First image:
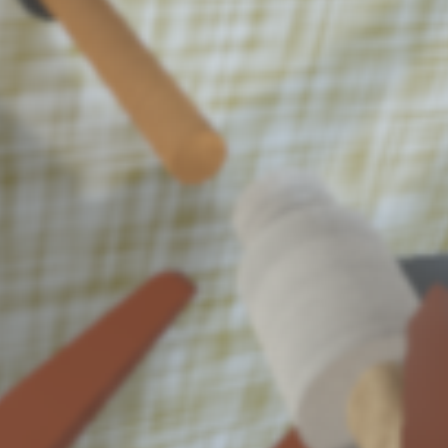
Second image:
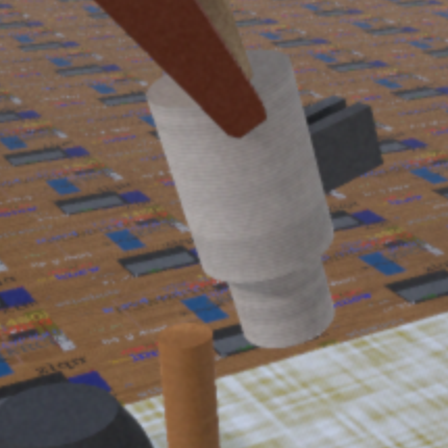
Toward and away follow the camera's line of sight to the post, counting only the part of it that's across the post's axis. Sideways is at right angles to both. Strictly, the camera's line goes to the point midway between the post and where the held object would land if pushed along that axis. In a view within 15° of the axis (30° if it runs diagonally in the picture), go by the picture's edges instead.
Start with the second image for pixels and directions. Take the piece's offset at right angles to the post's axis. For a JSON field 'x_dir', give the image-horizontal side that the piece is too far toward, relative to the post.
right

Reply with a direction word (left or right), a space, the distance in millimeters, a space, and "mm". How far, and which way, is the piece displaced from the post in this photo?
right 13.7 mm

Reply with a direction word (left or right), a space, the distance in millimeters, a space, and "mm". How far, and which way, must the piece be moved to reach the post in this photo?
left 13.7 mm

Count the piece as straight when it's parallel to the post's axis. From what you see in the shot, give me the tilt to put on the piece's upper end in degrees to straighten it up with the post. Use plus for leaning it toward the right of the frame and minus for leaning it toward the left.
12°

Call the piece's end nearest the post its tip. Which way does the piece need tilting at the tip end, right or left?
Left

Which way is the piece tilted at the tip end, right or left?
Right

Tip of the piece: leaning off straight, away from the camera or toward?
Away

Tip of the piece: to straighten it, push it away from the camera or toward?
Toward

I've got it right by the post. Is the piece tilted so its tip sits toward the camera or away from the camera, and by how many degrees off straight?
Tip away from the camera, 4°
